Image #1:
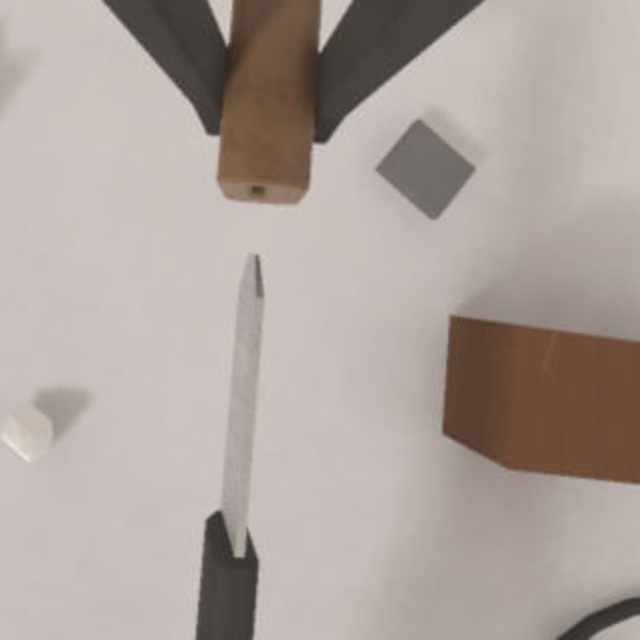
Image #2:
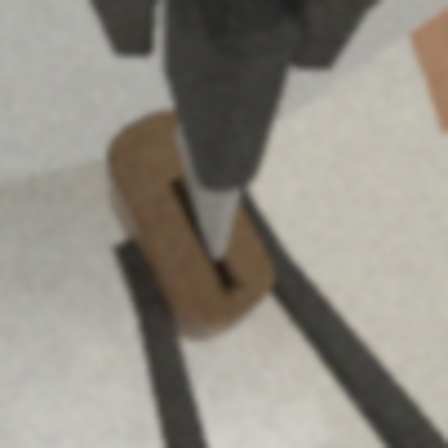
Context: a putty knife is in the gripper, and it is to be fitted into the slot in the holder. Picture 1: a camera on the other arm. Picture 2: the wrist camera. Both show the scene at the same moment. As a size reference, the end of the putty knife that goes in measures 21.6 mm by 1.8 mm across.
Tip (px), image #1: [253, 253]
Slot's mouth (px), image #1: [258, 193]
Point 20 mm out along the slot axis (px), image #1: [250, 288]
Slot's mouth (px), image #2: [202, 232]
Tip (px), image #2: [198, 206]
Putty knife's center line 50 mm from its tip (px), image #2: [208, 129]
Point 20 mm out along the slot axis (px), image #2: [209, 215]
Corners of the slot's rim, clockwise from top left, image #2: [167, 181], [181, 174], [238, 285], [224, 292]
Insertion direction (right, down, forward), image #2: [0.01, 0.24, 0.97]
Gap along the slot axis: 12.8 mm
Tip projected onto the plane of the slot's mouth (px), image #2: [194, 217]
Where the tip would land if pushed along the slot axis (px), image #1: [258, 194]
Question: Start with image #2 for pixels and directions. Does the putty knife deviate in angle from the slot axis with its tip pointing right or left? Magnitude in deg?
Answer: Right, 1°
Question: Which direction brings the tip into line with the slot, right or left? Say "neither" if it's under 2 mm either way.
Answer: neither
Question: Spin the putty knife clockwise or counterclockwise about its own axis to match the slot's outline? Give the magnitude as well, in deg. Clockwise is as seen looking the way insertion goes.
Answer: Counterclockwise, 11°
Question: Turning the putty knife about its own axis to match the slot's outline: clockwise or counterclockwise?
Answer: Counterclockwise
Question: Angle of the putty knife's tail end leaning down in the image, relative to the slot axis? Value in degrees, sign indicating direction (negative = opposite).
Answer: -3
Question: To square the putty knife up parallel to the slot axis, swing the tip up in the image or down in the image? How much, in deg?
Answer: Up, 3°
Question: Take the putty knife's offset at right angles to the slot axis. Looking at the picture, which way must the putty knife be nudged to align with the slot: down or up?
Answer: Down
